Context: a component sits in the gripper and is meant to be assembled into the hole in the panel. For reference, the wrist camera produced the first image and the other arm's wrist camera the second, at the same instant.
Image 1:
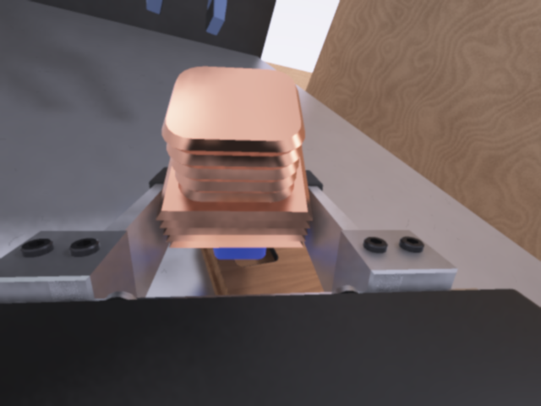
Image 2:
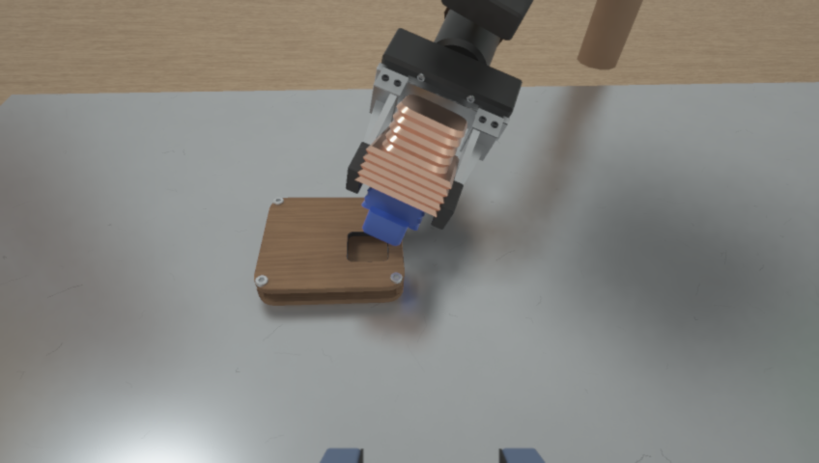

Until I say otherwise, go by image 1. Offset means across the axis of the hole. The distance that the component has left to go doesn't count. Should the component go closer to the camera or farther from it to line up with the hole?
Farther
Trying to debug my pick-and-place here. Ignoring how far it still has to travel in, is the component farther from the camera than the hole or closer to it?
Closer
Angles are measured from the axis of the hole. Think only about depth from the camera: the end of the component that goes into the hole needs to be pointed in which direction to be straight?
Toward the camera
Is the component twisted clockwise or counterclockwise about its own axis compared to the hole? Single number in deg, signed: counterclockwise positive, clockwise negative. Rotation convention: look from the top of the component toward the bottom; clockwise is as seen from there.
-19
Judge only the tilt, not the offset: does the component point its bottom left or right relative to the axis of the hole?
Right
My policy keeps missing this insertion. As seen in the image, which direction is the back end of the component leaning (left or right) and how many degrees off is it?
Left, 9 degrees
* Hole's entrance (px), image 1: (251, 245)
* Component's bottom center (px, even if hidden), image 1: (240, 237)
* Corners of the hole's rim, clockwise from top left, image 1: (223, 231), (262, 228), (279, 260), (237, 267)
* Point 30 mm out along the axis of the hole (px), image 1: (267, 204)
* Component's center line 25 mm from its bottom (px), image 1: (239, 209)
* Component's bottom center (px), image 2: (384, 230)
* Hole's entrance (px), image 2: (367, 245)
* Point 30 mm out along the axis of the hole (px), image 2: (367, 210)
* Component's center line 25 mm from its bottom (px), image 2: (398, 196)
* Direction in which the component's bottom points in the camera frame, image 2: [-0.37, 0.78, 0.50]
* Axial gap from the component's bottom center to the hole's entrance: 10.9 mm
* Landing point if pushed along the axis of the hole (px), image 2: (383, 242)
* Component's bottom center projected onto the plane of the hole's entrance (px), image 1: (235, 252)
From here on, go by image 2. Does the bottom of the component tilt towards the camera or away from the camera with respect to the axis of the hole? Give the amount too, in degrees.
11 deg towards
